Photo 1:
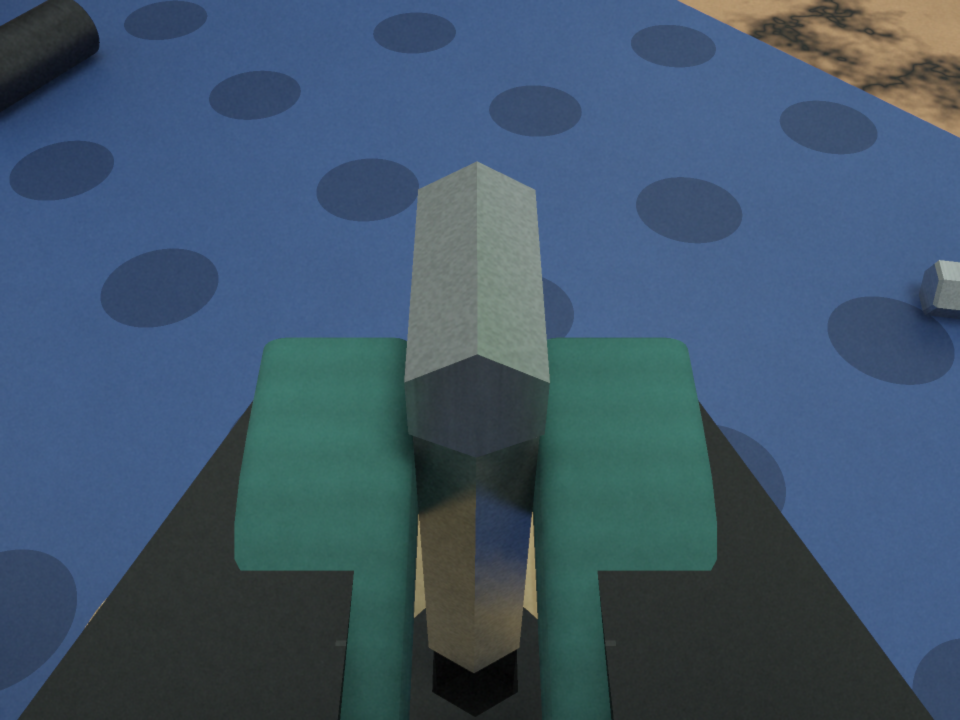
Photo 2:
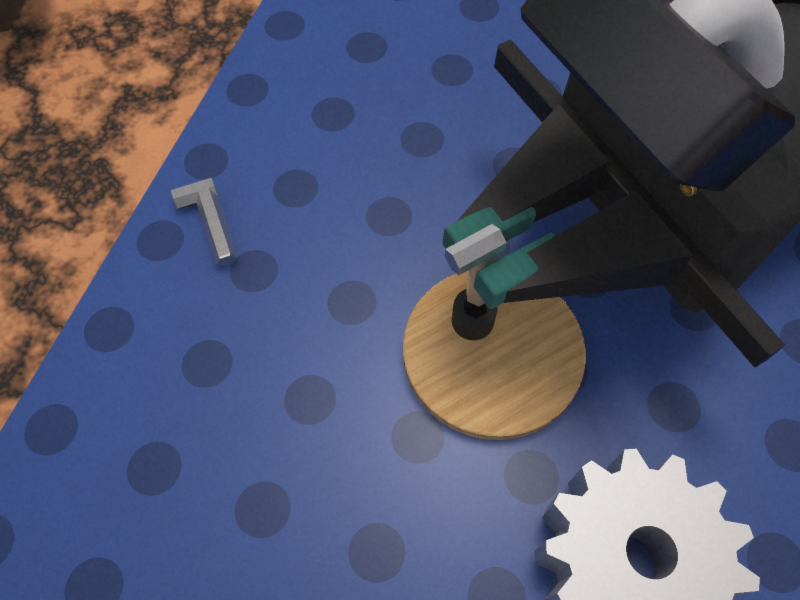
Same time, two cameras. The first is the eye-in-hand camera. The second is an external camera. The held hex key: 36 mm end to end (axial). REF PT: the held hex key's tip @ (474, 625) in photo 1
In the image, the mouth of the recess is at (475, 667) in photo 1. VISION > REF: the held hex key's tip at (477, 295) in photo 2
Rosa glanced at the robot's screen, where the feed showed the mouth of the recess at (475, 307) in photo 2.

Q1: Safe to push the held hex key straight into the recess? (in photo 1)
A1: Yes. It's lined up and straight, so slide it straight in.
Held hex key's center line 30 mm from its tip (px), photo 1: (476, 376)
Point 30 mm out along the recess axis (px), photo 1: (474, 466)
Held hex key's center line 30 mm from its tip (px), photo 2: (485, 247)
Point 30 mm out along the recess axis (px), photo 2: (483, 261)
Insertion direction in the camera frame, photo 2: [0.01, 0.44, 0.90]
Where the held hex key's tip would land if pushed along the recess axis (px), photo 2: (475, 307)
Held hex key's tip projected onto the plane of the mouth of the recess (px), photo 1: (474, 668)

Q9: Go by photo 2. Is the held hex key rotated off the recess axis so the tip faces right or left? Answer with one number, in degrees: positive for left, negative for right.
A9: -0.6

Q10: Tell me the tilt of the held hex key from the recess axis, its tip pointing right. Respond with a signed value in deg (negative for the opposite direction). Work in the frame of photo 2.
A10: 0.6
